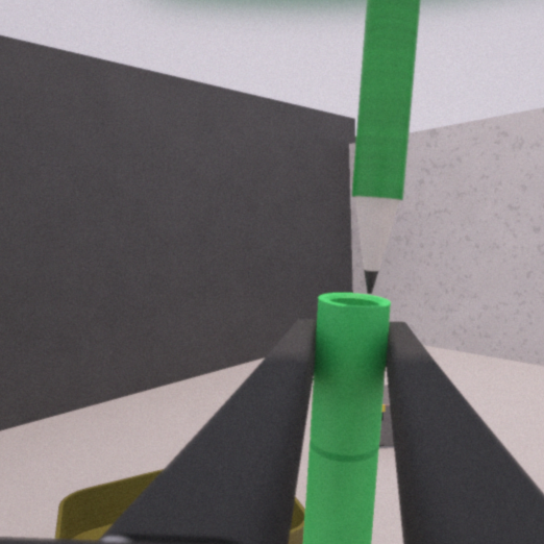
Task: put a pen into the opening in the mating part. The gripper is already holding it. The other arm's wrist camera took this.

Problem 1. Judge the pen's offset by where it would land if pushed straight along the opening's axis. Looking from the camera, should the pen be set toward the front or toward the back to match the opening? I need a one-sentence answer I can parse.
It should be set toward the back.

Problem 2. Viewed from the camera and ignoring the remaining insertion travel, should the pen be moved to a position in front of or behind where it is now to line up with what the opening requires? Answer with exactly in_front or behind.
behind

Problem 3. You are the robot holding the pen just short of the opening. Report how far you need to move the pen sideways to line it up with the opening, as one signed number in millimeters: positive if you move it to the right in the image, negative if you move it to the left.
-2.9 mm
